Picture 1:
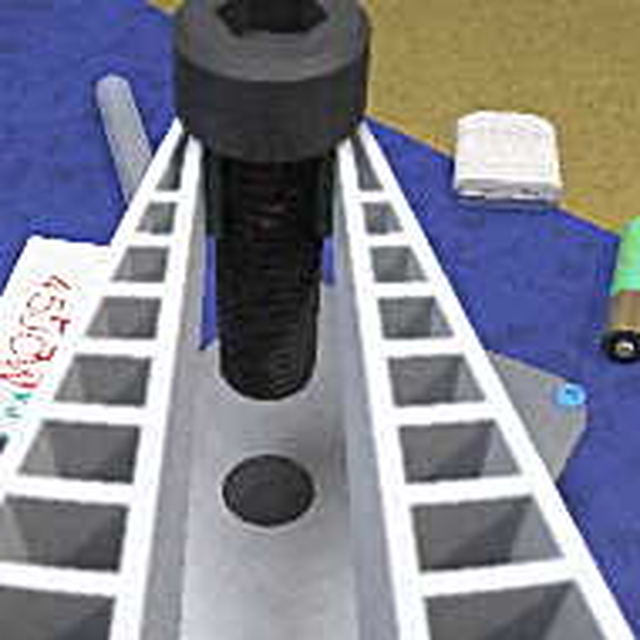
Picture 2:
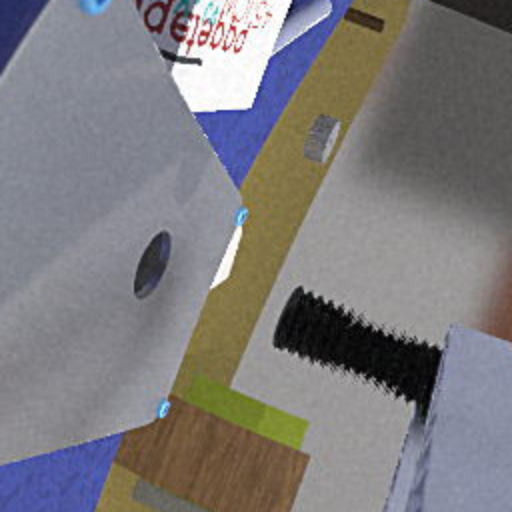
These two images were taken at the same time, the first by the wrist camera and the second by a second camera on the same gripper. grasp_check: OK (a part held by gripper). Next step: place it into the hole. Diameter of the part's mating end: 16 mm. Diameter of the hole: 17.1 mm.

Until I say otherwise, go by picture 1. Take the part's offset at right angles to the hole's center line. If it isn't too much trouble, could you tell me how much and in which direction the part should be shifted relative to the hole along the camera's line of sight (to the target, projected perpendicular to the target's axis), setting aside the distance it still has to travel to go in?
3 mm toward the camera
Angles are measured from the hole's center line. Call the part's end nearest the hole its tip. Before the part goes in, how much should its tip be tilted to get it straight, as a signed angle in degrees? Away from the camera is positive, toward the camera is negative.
-2.6°
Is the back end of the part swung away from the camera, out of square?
No
